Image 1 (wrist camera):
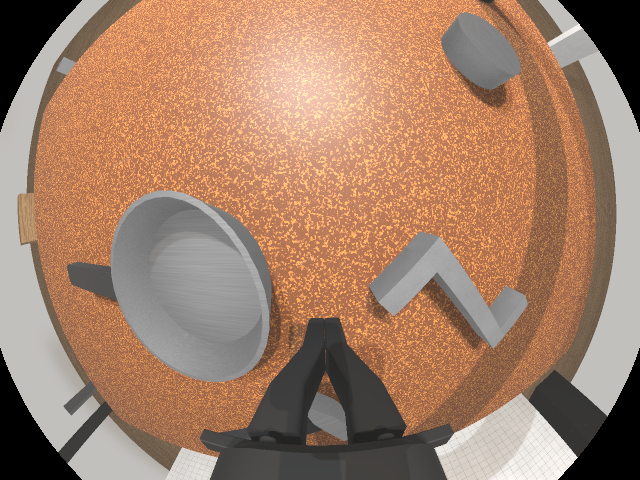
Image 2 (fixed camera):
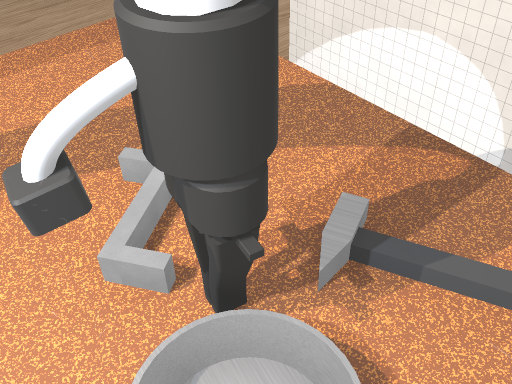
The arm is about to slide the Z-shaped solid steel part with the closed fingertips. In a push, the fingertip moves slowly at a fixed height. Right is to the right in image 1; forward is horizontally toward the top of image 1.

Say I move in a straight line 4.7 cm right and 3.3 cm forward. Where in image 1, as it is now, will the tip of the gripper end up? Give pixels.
(398, 284)

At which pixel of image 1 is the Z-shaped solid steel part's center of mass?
(465, 298)

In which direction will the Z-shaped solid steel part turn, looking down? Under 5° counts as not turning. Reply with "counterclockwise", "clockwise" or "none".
clockwise

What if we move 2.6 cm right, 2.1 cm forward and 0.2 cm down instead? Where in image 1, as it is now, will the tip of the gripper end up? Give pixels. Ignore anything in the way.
(365, 302)

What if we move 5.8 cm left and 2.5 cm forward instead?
(235, 294)
